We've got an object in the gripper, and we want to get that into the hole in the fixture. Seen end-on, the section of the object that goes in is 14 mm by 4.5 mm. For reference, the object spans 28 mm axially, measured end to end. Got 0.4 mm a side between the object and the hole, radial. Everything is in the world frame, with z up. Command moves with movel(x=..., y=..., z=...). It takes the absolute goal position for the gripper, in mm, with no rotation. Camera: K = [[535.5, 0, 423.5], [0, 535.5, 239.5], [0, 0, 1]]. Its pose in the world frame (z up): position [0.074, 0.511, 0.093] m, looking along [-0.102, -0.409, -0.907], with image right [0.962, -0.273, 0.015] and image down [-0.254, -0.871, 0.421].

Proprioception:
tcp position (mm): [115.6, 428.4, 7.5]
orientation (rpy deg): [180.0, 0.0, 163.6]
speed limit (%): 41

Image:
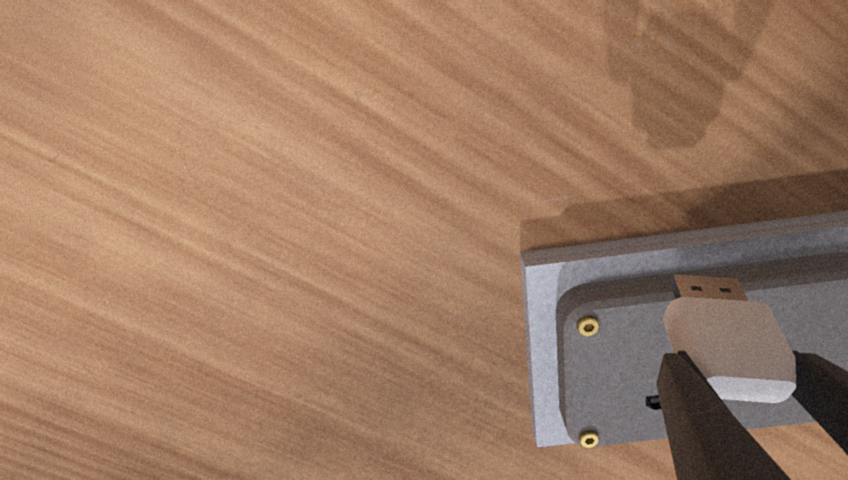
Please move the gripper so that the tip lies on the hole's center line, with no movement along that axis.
movel(x=108.4, y=389.5, z=7.5)
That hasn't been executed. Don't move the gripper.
movel(x=115.6, y=428.4, z=7.5)
